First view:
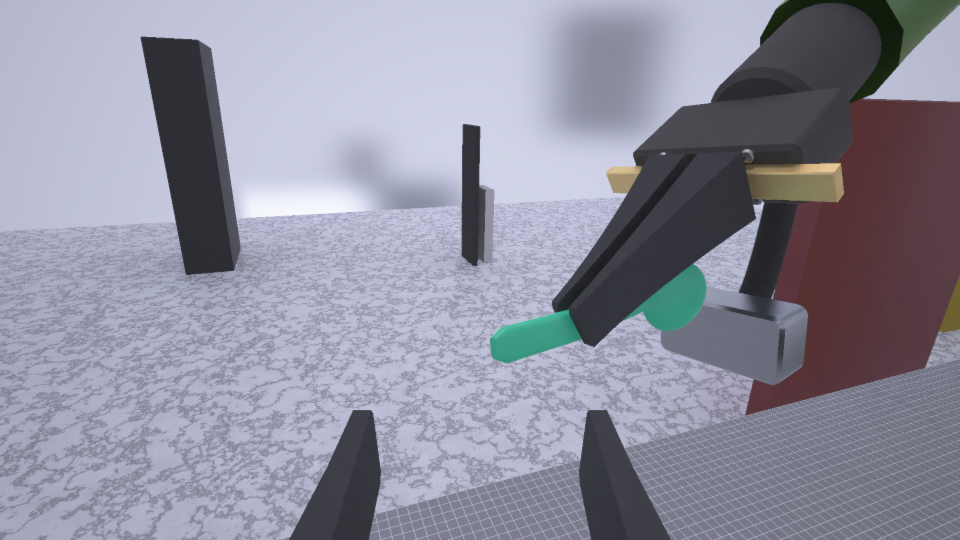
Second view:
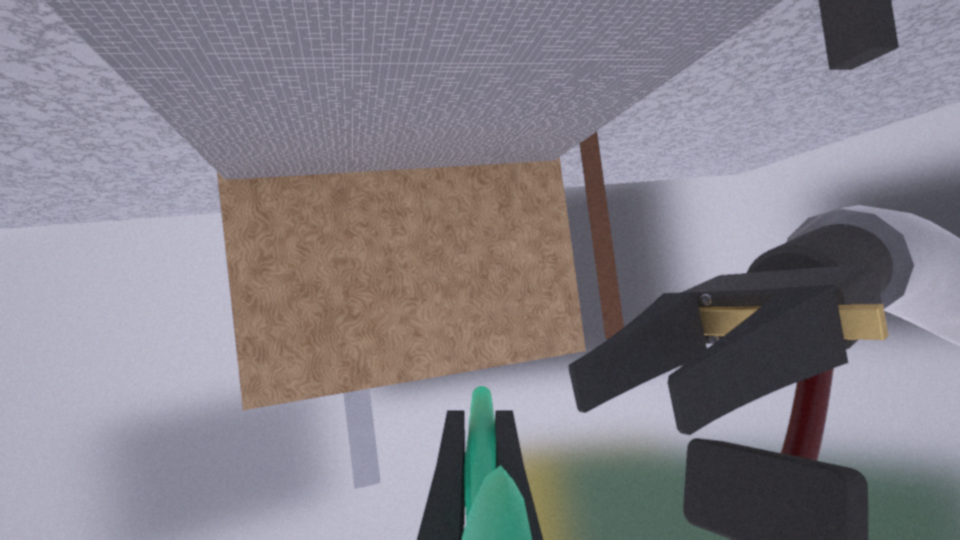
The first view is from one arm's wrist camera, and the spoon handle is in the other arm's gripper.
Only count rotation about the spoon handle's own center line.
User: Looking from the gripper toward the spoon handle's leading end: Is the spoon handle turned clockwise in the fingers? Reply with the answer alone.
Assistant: yes
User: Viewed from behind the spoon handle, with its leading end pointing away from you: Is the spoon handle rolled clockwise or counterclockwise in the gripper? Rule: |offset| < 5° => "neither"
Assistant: clockwise
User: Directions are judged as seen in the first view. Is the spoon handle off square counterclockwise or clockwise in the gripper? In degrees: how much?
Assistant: counterclockwise, 7°
